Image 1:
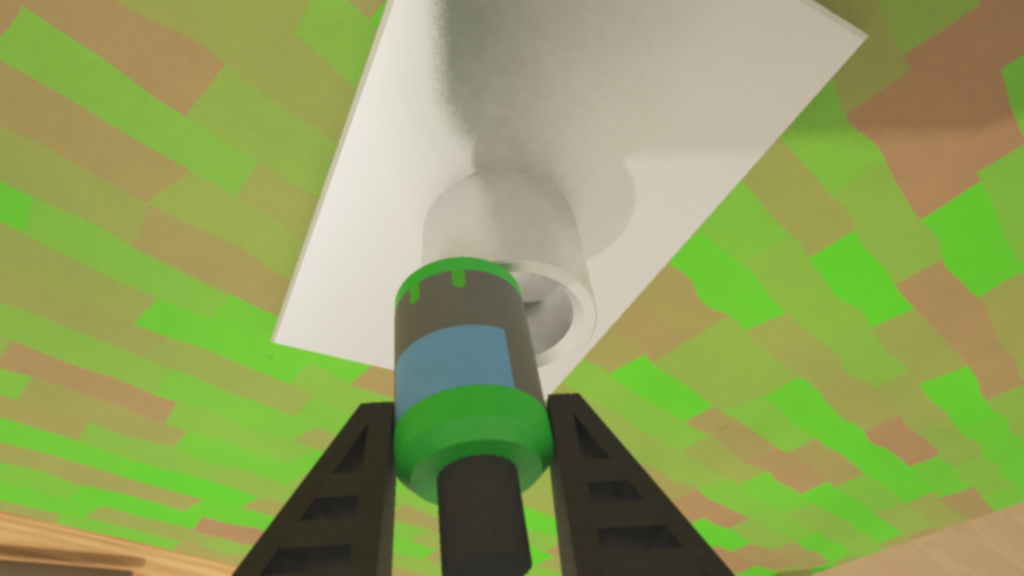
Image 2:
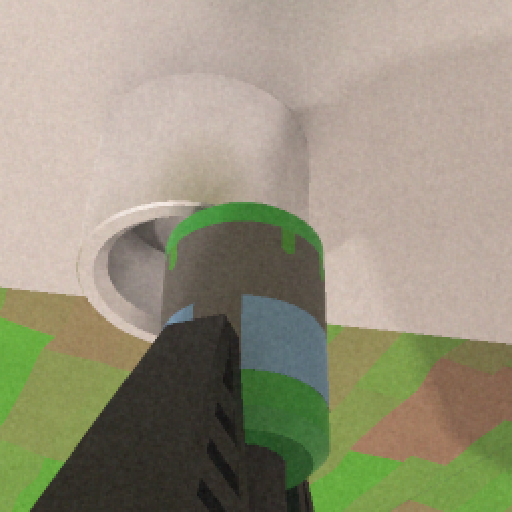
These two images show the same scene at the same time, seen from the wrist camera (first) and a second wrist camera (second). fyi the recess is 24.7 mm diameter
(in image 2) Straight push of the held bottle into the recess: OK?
No. Tilt the held bottle's back end 2° left and 3° to the near side, pivoting on its leading end. Shift the held bottle 6.8 mm left and 12.8 mm to the far side. Then guide it straight in.
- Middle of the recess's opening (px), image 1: (508, 327)
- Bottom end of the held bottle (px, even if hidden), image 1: (458, 296)
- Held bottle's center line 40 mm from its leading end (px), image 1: (482, 528)
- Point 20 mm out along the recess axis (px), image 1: (517, 420)
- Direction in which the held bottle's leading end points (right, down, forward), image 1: [-0.14, -0.69, 0.71]
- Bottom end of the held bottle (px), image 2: (245, 243)
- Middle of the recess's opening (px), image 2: (192, 283)
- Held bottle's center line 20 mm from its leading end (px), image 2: (243, 369)
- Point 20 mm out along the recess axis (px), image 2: (180, 399)
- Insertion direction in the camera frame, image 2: [0.00, -0.80, 0.60]
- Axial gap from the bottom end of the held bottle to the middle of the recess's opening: 2.7 mm
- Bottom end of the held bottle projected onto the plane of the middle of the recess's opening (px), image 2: (246, 228)
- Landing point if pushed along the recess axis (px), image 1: (457, 285)
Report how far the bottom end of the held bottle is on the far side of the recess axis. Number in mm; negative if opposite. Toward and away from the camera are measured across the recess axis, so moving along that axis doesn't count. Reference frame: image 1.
-11.7
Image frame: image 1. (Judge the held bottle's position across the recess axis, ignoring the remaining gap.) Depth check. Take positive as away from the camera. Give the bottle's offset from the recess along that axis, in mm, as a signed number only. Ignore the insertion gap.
-11.7
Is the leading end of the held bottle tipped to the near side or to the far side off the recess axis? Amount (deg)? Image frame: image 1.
Far side, 1°
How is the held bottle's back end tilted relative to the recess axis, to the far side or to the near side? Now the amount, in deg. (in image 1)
Near side, 1°
